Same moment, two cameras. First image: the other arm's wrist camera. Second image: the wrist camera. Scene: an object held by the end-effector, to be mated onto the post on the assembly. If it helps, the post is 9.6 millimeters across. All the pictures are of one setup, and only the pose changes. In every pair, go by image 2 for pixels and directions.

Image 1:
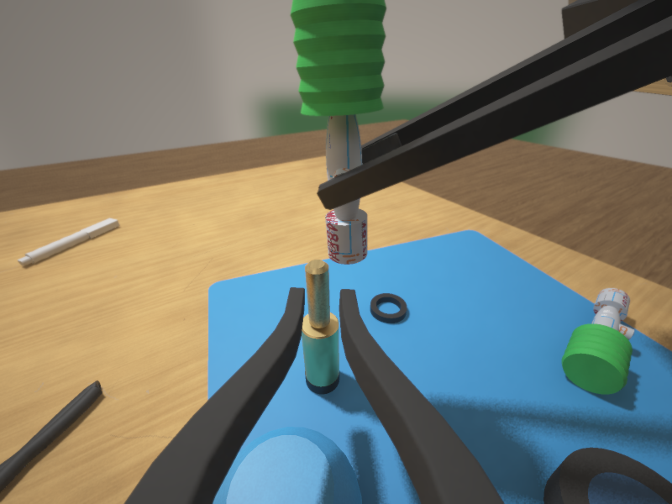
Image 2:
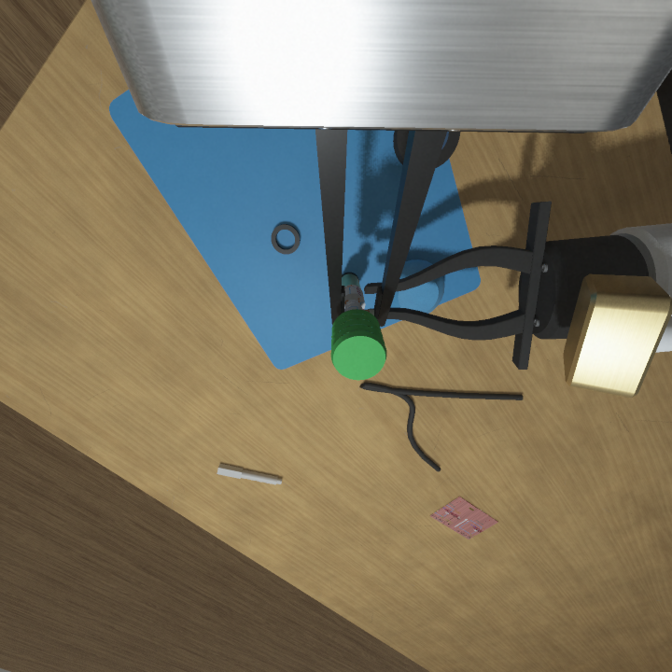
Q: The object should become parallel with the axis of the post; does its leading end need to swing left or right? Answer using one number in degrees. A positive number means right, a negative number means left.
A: -1
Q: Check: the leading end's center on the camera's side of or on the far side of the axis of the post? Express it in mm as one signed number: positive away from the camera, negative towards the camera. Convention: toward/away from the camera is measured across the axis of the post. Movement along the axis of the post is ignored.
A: -12
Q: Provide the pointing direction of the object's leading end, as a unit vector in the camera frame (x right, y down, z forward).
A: [0.00, -0.48, 0.88]
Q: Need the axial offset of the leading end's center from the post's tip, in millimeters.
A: 4

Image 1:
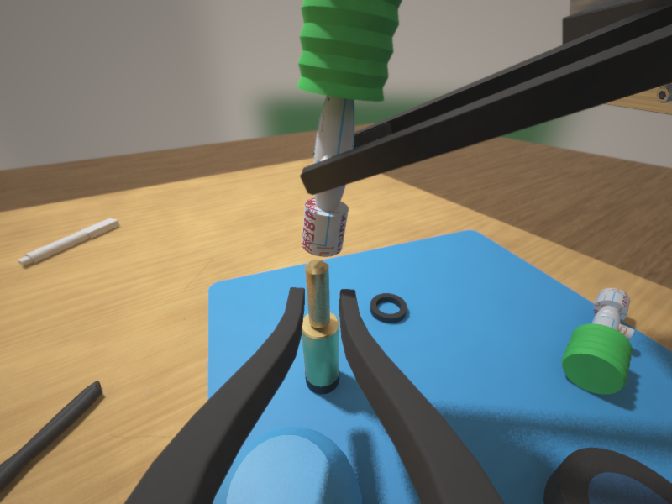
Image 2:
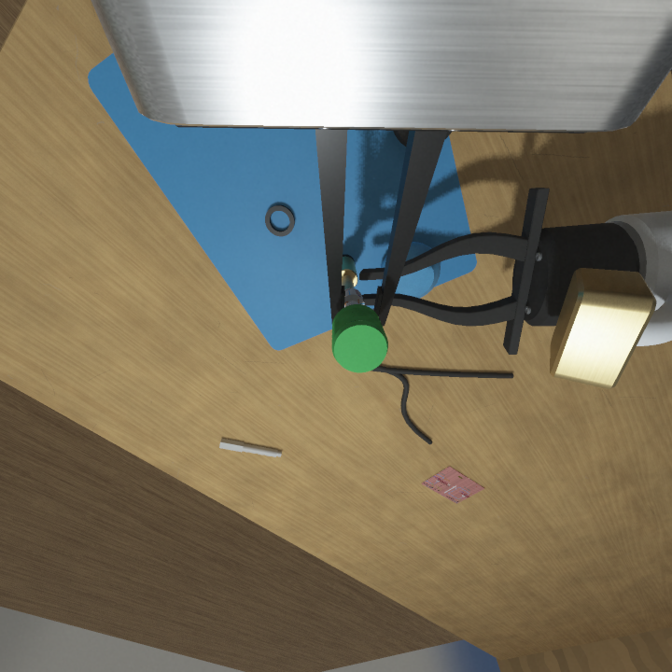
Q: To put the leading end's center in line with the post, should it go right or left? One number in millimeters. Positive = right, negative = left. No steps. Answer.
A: -1
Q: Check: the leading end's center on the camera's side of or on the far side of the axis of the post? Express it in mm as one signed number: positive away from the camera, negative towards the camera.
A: -2
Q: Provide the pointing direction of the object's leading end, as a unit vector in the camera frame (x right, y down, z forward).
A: [-0.01, -0.40, 0.92]
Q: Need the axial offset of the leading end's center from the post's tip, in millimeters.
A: 9
